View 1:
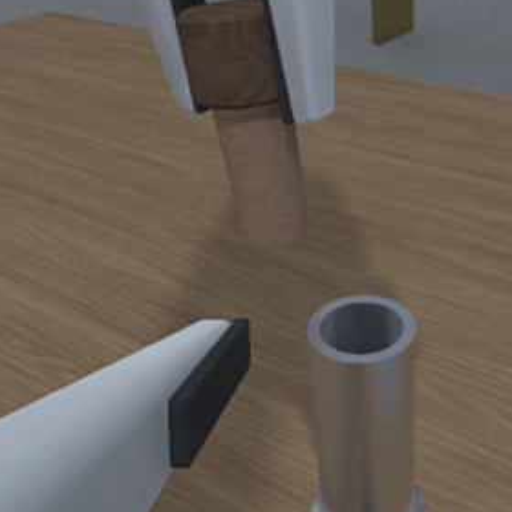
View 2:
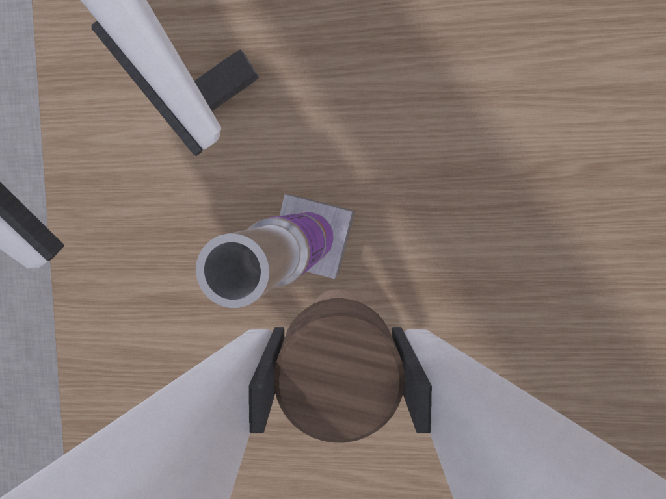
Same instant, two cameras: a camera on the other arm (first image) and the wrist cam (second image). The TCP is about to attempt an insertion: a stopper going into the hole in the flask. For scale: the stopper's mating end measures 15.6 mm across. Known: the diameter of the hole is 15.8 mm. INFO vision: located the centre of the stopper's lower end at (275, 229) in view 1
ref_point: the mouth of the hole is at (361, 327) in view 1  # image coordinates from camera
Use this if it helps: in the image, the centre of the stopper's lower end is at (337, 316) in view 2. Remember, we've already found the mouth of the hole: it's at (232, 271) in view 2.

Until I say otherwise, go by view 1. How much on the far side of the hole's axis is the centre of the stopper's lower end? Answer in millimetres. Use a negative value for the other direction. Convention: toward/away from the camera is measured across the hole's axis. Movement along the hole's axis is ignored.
+26.8

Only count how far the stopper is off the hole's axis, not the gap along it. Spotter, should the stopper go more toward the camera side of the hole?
Yes

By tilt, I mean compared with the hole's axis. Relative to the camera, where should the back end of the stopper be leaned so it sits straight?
Toward the camera

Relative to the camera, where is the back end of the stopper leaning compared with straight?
Away from the camera

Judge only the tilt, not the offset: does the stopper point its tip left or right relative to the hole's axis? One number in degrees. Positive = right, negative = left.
+4

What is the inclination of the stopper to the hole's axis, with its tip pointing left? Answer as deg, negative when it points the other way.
-4

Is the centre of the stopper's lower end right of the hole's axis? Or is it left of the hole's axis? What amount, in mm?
left, 15.6 mm

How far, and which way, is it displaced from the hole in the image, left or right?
15.6 mm left
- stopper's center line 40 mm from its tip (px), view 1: (241, 41)
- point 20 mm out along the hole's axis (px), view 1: (358, 235)
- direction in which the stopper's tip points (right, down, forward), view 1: [0.10, 0.91, 0.41]
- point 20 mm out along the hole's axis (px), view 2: (206, 282)
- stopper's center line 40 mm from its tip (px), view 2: (338, 368)
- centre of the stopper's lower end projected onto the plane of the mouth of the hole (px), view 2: (339, 310)
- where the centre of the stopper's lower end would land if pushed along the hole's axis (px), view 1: (278, 257)
